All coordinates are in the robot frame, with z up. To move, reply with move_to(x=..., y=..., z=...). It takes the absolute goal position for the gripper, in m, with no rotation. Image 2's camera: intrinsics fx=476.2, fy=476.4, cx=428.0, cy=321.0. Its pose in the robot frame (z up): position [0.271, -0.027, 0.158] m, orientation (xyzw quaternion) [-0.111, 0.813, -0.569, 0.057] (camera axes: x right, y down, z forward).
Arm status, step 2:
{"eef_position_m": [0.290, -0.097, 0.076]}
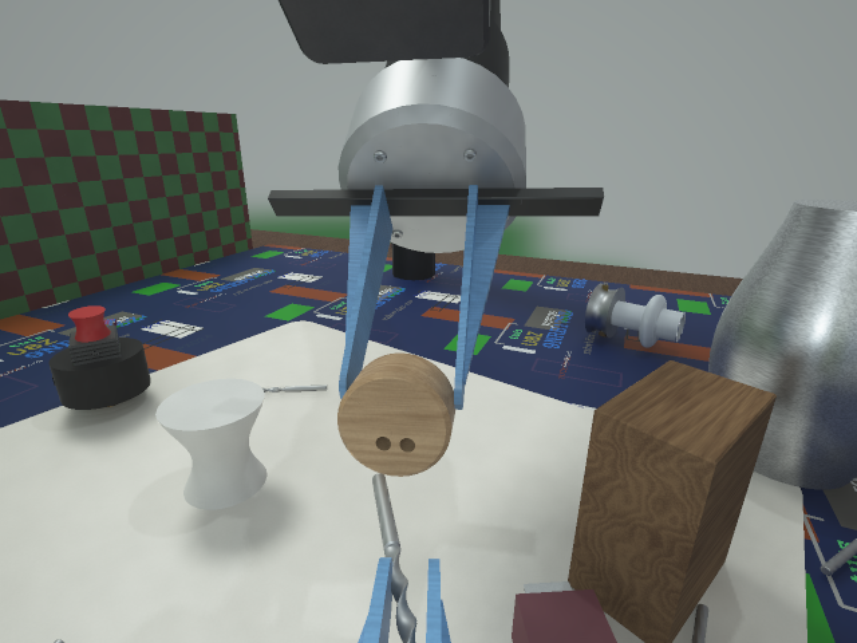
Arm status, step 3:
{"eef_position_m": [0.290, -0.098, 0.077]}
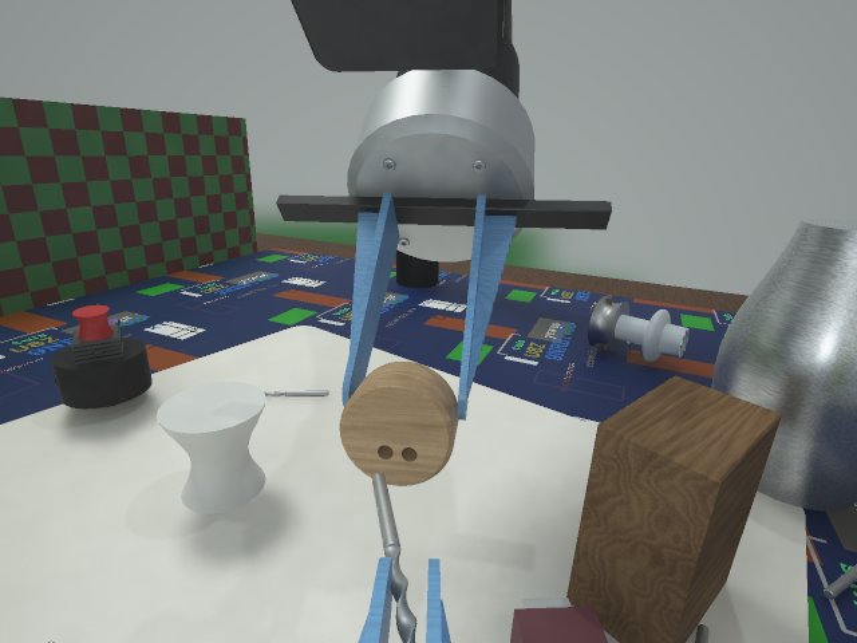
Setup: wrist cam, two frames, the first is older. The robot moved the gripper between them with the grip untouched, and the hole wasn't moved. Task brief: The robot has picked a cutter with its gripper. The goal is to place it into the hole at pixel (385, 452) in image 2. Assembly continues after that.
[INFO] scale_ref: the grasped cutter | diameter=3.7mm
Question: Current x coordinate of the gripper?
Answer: 0.290 m
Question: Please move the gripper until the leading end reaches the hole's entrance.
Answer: move_to(x=0.291, y=-0.107, z=0.079)
